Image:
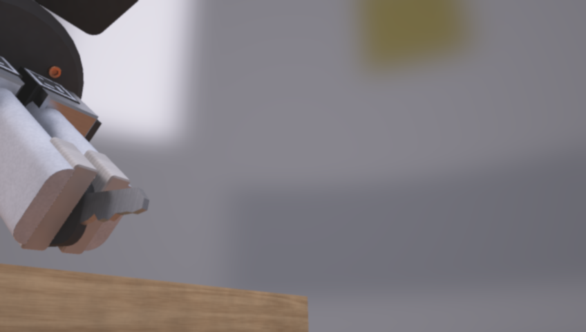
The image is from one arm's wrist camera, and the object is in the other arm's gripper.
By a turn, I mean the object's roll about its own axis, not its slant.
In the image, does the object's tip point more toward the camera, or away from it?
Toward
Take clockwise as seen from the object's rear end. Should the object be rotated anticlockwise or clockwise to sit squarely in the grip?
Clockwise
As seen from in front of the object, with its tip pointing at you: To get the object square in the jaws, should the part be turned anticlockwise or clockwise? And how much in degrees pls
Anticlockwise, 6 degrees
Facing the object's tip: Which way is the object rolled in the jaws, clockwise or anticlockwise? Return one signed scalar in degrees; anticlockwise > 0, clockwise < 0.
-6
